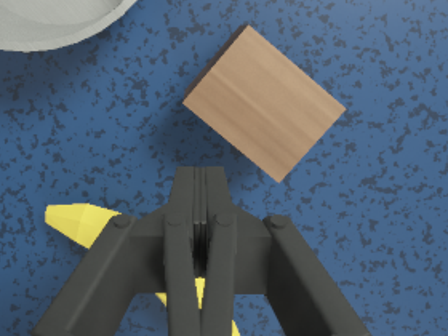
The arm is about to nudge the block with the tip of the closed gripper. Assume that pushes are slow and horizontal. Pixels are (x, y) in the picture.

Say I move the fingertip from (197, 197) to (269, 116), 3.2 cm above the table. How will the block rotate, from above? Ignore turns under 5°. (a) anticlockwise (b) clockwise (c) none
a
